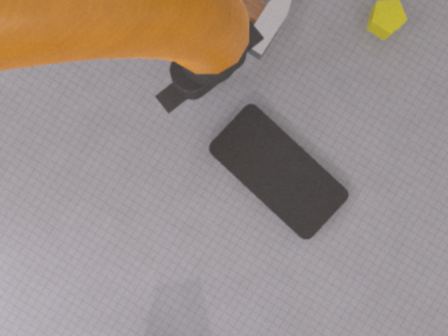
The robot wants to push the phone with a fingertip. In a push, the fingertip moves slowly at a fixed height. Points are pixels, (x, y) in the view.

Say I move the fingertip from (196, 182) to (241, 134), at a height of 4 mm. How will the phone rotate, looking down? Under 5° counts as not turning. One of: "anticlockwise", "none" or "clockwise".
clockwise
